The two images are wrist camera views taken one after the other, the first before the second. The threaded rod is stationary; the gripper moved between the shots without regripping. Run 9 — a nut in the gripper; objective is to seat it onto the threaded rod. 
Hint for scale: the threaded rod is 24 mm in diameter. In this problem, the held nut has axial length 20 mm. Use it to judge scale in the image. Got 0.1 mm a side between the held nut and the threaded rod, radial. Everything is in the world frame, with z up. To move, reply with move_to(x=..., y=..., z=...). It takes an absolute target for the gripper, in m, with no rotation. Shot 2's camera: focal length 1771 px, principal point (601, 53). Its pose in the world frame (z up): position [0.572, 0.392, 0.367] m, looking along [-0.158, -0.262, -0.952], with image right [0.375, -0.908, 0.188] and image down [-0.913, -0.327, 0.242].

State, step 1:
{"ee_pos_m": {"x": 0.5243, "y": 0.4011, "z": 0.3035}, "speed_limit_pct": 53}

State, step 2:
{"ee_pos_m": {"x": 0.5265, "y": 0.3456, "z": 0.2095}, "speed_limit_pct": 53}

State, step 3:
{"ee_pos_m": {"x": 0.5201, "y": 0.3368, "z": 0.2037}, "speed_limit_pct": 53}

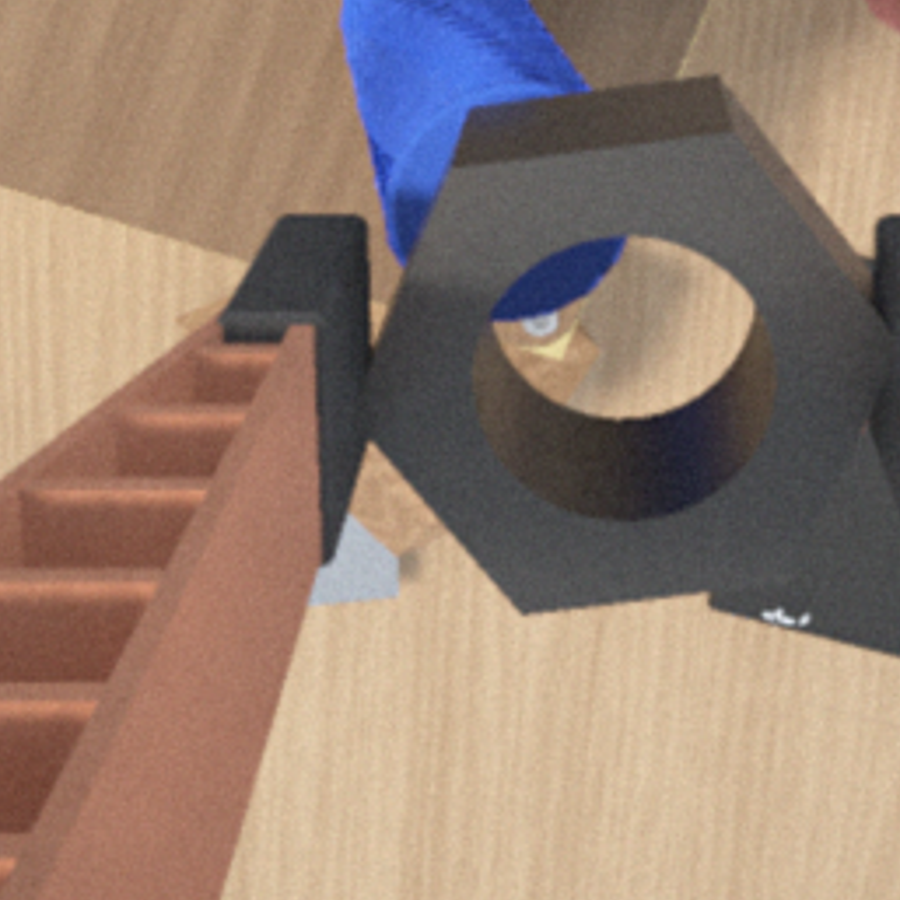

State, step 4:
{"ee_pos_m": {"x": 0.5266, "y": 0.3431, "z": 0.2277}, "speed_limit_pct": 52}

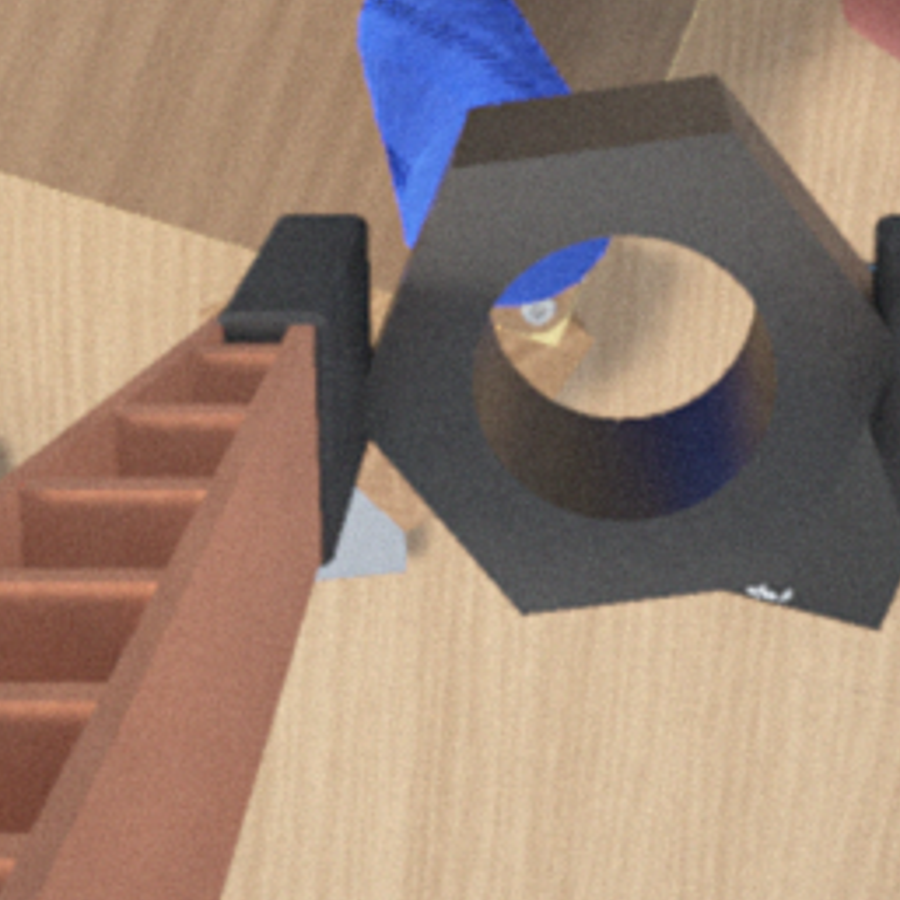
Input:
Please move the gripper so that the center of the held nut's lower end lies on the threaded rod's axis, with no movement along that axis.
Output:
move_to(x=0.5234, y=0.3482, z=0.2277)
